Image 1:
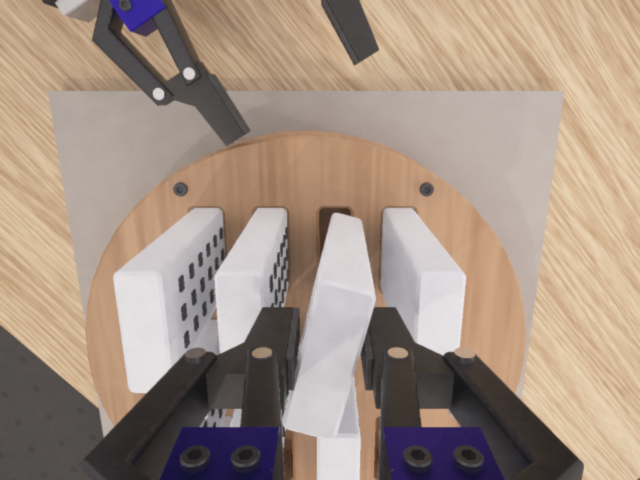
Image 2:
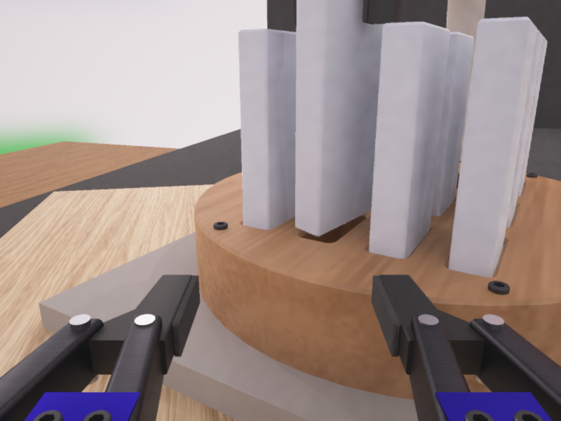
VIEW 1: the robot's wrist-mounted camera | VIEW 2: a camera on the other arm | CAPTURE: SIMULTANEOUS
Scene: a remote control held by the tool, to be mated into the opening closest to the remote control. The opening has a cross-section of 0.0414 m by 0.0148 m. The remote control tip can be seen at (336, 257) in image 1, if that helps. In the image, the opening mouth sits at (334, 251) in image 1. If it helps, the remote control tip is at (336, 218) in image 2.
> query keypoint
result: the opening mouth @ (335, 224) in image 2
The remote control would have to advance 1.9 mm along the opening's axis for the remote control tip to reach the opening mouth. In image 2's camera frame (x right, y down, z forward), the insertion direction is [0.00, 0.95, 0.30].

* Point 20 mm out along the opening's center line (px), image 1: (335, 266)
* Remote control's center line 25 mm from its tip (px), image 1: (335, 272)
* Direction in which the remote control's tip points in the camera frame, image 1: [0.04, -0.20, 0.98]
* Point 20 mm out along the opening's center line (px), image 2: (337, 180)
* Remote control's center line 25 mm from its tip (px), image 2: (338, 165)
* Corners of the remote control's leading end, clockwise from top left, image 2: (296, 228), (351, 202), (372, 210), (317, 237)
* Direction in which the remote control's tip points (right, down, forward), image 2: [0.00, 0.92, 0.39]
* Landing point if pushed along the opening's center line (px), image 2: (335, 222)
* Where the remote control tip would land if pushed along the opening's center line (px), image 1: (336, 255)

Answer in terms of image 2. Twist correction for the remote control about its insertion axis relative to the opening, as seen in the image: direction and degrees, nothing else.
counterclockwise 14°

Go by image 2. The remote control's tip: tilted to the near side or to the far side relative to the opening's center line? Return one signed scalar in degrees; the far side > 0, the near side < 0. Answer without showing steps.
5

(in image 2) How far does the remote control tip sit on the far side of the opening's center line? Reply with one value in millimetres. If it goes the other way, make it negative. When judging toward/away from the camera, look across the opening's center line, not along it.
2.3

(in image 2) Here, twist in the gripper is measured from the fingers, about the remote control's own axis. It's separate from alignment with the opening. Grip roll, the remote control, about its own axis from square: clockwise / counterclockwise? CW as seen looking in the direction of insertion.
Clockwise

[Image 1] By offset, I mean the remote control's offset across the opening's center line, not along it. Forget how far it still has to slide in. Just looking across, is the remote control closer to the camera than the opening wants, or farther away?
farther away

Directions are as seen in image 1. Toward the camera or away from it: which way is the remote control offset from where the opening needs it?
Away

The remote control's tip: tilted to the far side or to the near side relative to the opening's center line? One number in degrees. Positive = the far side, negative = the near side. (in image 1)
5
